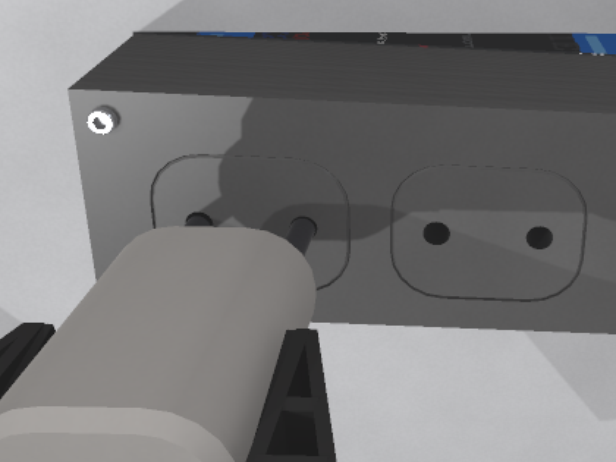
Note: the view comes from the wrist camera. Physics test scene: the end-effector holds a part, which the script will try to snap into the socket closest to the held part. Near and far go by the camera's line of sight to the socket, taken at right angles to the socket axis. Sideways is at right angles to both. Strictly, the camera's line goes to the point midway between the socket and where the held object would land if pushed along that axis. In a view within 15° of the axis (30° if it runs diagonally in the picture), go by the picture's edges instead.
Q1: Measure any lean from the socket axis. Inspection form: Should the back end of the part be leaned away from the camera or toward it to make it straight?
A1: The back end should be leaned 2.9° away from the camera.
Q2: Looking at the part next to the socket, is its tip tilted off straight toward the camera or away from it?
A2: Its tip is tilted off away from the camera.
